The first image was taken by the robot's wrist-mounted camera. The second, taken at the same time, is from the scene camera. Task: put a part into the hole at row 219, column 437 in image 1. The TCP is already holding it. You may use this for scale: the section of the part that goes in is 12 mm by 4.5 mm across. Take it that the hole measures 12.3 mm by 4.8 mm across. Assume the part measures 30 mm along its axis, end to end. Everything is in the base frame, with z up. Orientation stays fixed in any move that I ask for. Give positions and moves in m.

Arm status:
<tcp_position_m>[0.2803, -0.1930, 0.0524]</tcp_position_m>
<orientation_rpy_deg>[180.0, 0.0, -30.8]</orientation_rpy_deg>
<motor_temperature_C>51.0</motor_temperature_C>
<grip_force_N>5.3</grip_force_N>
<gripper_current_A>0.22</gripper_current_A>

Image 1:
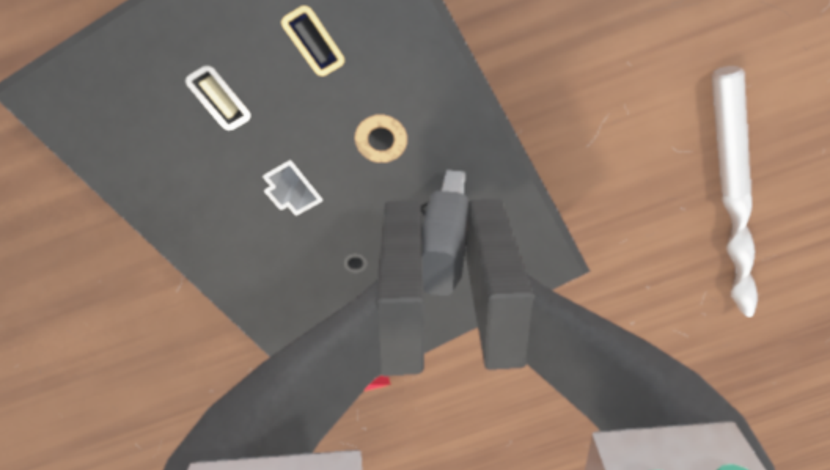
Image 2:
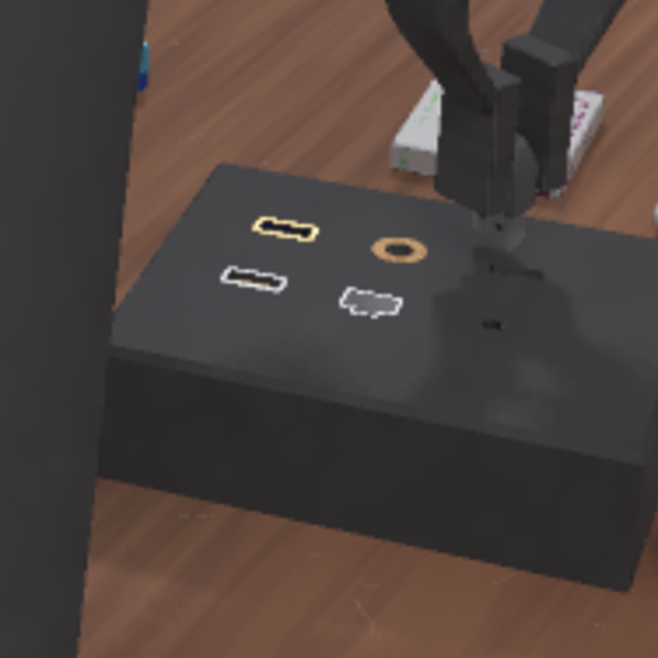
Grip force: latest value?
5.3 N
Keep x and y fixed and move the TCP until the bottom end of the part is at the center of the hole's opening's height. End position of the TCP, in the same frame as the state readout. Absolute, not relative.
[0.2803, -0.1930, 0.0490]
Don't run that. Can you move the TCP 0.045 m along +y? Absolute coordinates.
[0.2803, -0.1480, 0.0524]
